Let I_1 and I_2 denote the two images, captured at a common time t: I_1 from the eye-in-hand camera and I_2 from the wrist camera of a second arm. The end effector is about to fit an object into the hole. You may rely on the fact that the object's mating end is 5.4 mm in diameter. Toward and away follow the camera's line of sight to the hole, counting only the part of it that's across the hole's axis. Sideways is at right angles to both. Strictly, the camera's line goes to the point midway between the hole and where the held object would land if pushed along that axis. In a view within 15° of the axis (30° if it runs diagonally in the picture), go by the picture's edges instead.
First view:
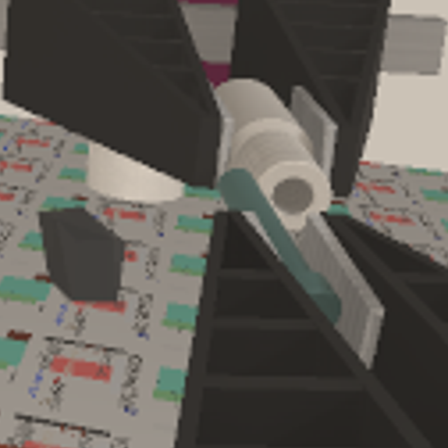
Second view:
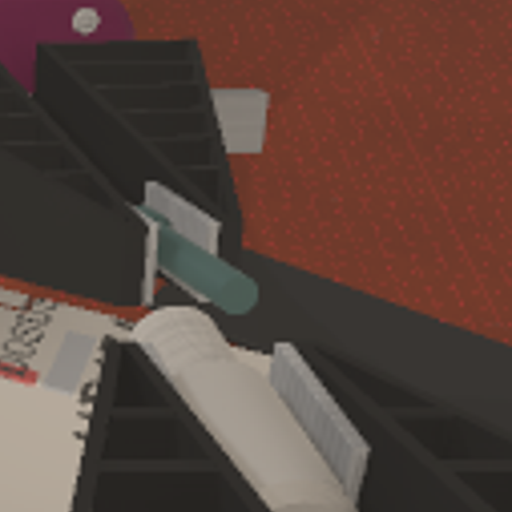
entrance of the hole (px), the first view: [293, 197]
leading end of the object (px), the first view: [235, 184]
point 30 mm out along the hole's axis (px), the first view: [352, 288]
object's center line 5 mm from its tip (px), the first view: [246, 202]
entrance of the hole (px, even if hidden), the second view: [171, 343]
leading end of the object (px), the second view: [238, 295]
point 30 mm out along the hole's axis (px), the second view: [108, 237]
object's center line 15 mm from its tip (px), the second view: [185, 260]
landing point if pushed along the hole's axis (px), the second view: [255, 318]
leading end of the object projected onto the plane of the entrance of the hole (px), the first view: [227, 169]

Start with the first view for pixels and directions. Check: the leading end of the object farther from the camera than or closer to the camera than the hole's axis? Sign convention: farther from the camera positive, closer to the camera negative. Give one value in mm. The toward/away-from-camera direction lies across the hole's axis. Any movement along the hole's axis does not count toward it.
-9

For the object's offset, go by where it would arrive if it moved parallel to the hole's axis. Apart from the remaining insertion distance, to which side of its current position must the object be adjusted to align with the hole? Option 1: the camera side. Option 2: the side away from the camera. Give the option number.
2

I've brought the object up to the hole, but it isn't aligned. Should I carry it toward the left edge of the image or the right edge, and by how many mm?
The right edge, 6 mm

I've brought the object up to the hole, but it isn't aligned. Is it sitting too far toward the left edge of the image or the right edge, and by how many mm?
The left edge, 6 mm

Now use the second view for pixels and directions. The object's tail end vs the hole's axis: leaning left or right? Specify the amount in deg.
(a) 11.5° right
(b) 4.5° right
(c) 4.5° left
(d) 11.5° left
d
